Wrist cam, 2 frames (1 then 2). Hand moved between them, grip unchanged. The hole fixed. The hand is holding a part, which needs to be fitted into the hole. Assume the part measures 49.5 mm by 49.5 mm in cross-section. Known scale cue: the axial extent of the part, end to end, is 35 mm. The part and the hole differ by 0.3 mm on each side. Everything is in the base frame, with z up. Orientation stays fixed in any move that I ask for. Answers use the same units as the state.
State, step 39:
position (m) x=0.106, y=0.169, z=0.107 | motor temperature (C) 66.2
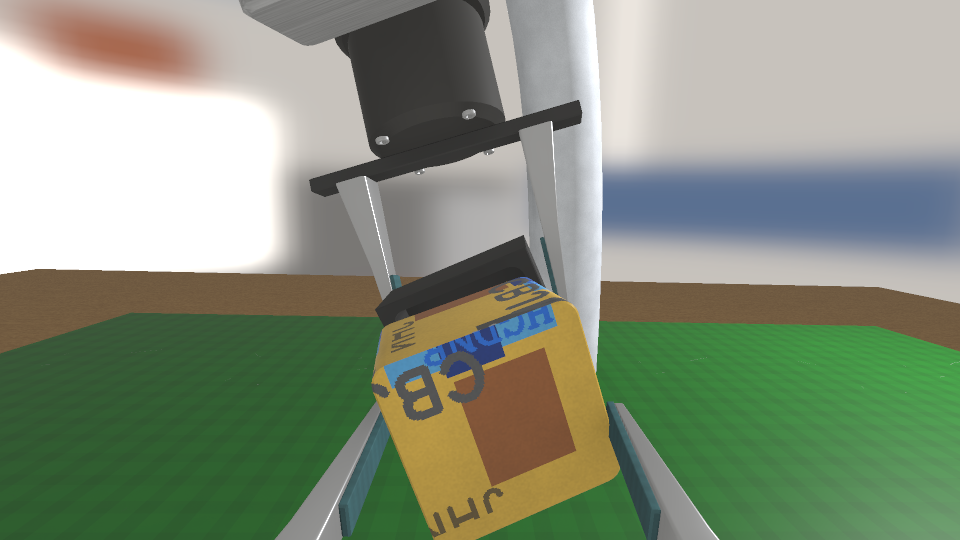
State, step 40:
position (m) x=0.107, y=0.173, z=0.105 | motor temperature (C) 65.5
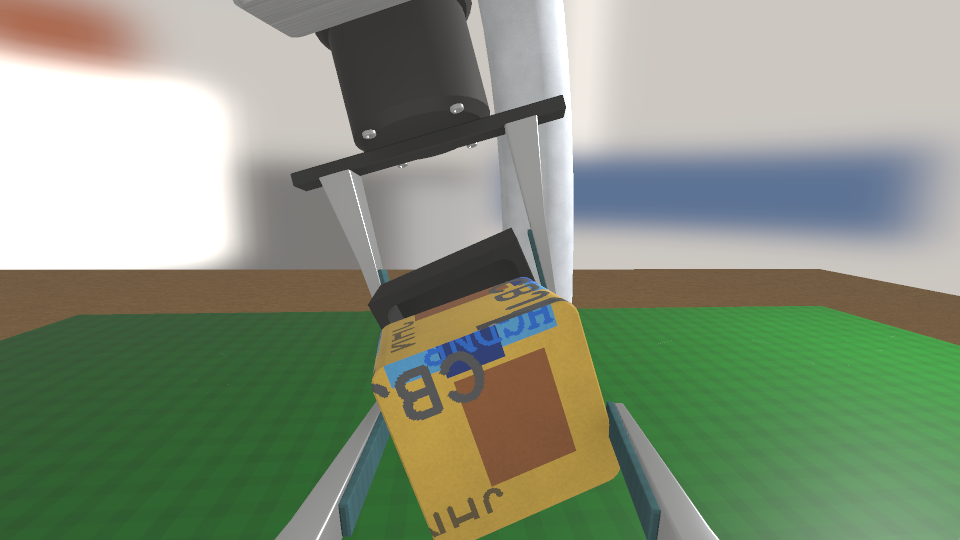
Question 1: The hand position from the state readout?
x=0.107, y=0.173, z=0.105
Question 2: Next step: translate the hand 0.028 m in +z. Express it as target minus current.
x=0.000, y=0.000, z=0.028
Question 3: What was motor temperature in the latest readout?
65.5 C
